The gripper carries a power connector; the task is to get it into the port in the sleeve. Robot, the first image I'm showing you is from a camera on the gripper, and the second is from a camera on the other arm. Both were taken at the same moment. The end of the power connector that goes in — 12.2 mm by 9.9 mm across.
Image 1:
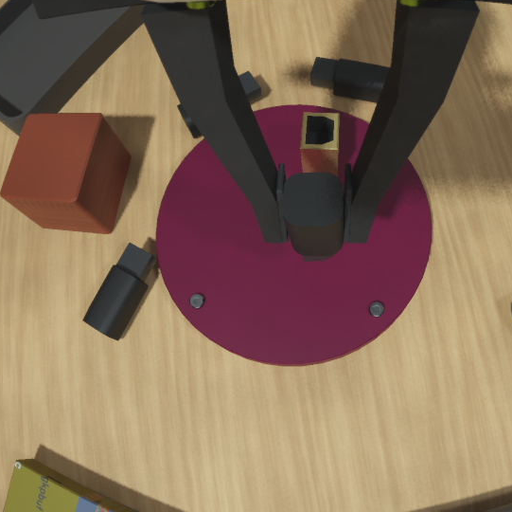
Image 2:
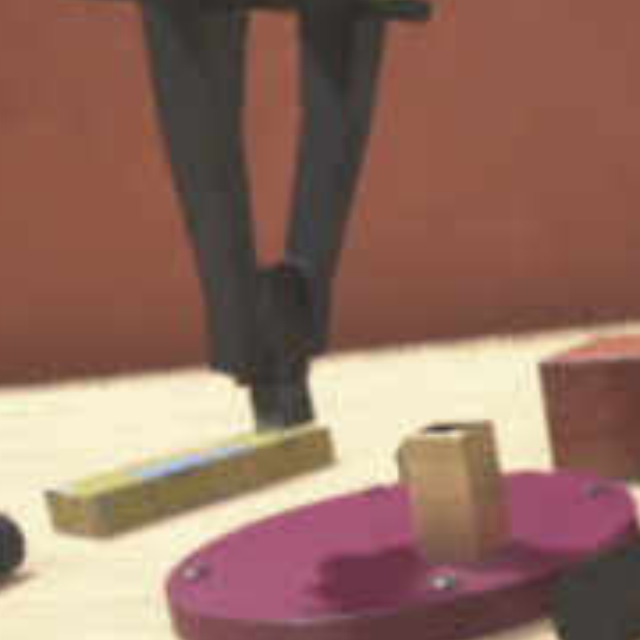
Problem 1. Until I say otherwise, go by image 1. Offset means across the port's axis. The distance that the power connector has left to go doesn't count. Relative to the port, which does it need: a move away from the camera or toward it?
away

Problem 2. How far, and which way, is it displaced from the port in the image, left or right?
2.6 mm left

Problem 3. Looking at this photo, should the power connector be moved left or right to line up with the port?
It should be moved right.
